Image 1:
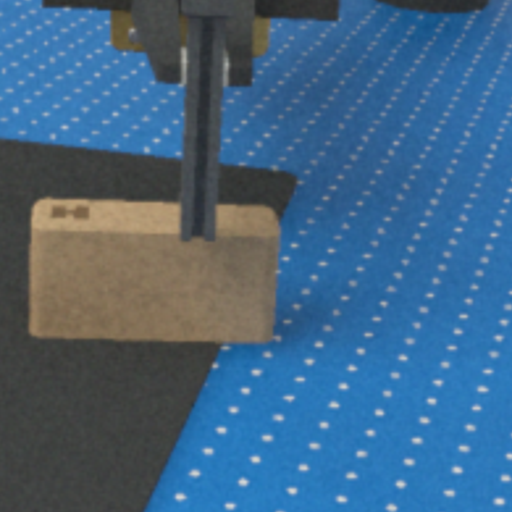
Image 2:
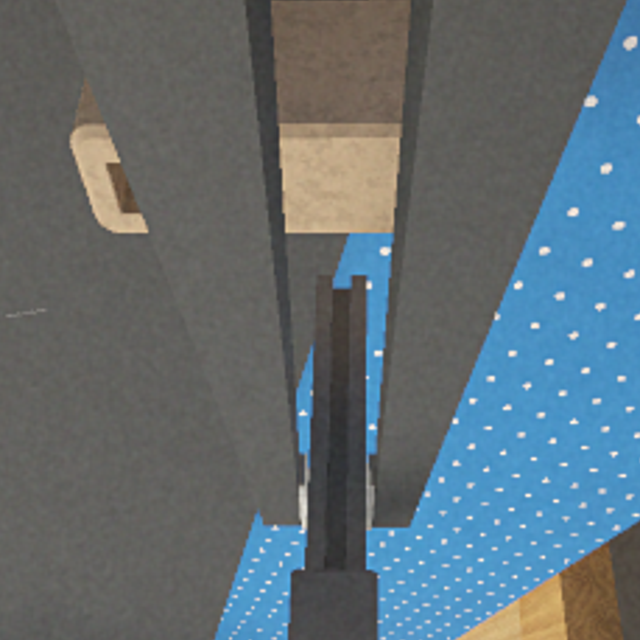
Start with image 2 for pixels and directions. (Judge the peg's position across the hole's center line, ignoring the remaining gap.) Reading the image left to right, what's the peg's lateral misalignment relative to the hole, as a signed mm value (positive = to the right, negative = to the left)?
+38.0 mm
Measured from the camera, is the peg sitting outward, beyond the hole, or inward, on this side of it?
Outward
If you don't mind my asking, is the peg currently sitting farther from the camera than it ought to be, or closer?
farther
